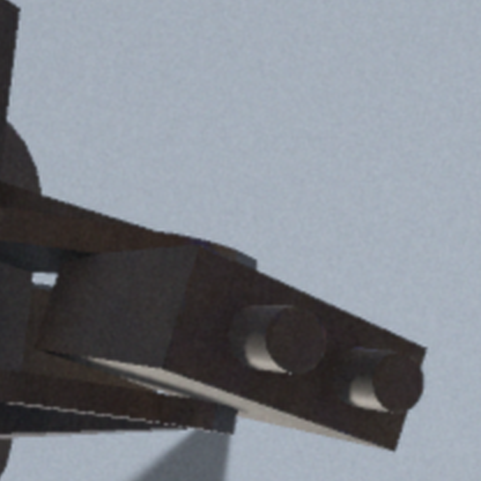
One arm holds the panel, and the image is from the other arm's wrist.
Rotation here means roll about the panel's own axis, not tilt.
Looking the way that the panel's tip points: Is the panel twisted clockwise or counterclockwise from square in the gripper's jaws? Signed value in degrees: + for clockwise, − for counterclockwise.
-8
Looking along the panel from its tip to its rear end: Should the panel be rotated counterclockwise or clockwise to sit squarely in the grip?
counterclockwise
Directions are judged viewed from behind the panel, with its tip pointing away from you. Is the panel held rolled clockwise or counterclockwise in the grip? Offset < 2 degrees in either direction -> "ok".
counterclockwise
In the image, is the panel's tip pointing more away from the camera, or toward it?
toward
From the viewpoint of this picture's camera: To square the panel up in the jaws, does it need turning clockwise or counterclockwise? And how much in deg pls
counterclockwise, 8 degrees
